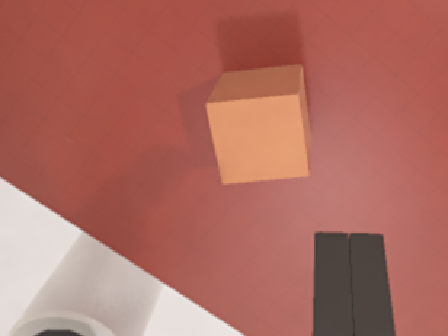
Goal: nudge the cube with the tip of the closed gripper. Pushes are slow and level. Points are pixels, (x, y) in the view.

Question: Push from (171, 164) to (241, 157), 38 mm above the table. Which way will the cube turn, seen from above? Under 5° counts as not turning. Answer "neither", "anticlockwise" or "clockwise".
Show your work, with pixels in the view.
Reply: In the view, it goes mostly right.
The center of mass is at (263, 121). Projected to the push's height, it's at (261, 132).
The push's line passes below the center of mass.
Pushing right, below the center of mass, turns it counterclockwise.
Answer: anticlockwise
